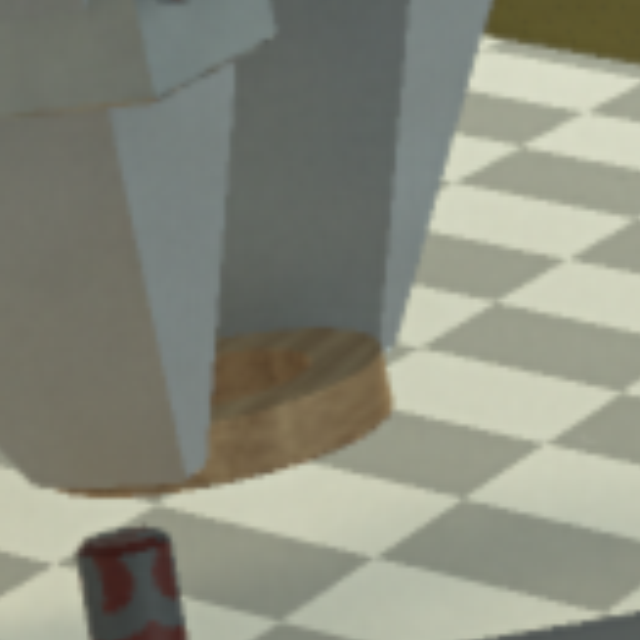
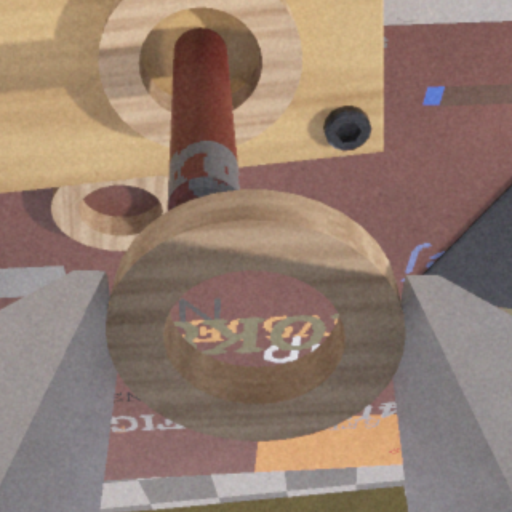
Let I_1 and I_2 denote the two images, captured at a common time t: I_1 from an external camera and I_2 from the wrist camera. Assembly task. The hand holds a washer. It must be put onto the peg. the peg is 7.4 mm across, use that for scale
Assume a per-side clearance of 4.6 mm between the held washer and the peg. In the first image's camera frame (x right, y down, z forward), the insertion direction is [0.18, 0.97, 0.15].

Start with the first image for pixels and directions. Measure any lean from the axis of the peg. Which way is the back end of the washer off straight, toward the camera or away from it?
Toward the camera, by 3°.
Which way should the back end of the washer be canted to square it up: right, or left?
It should be canted right.
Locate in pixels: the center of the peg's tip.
(121, 536)
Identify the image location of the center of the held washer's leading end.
(215, 442)
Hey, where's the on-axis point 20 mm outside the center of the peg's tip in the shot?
(80, 282)
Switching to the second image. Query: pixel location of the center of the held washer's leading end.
(253, 305)
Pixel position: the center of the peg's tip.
(204, 212)
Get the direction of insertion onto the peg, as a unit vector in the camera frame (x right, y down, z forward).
[-0.02, -0.52, 0.85]
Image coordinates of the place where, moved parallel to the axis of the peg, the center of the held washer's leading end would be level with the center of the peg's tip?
(249, 263)
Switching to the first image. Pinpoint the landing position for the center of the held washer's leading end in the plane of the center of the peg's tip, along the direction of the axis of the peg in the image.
(228, 519)
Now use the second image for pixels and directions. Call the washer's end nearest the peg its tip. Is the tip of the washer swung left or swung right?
It's swung right.
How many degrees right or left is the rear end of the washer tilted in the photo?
4° left.
